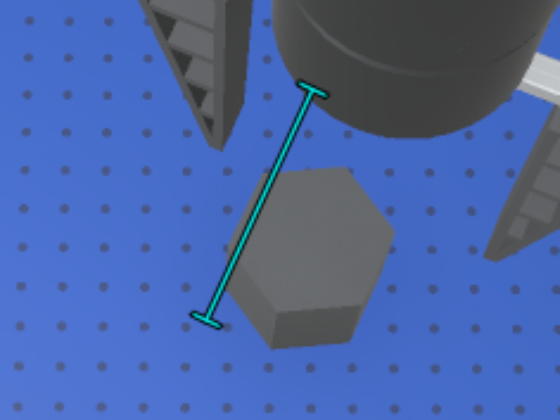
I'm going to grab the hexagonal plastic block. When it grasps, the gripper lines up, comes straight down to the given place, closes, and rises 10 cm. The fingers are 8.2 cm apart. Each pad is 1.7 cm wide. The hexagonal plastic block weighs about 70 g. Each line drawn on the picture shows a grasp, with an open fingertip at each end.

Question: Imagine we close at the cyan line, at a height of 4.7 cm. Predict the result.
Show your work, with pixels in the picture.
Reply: Open fingertips: (206, 320) and (312, 89)
Way in: clear.
Between the pads: nothing. They close 0.3 cm short of it.
Answer: The fingers miss it, and close on air.
